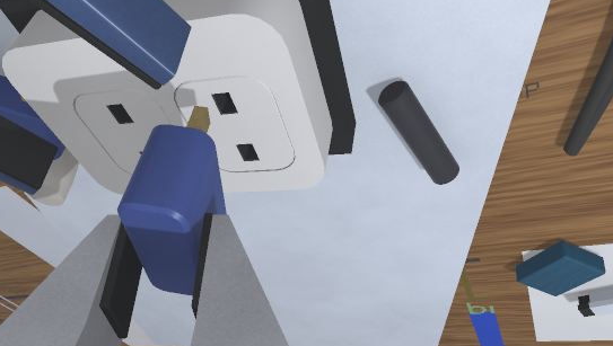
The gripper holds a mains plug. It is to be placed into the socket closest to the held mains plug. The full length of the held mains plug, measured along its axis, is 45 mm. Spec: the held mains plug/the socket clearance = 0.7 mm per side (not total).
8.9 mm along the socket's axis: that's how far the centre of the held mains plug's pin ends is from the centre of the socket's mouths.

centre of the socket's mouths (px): [236, 129]
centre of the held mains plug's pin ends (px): [207, 139]
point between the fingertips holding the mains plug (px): [174, 231]
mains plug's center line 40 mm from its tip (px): [170, 243]
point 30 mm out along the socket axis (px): [214, 200]
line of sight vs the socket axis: 47 degrees
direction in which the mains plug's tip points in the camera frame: [0.17, -0.83, 0.53]
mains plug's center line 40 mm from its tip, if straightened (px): [170, 243]
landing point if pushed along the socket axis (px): [214, 120]
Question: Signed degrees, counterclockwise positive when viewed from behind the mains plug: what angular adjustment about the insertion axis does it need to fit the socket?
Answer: +16
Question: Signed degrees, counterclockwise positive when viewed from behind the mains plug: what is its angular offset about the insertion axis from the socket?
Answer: -16
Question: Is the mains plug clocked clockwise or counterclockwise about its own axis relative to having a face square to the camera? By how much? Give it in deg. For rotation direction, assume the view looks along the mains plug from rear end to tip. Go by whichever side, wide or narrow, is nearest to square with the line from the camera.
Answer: counterclockwise, 20 degrees
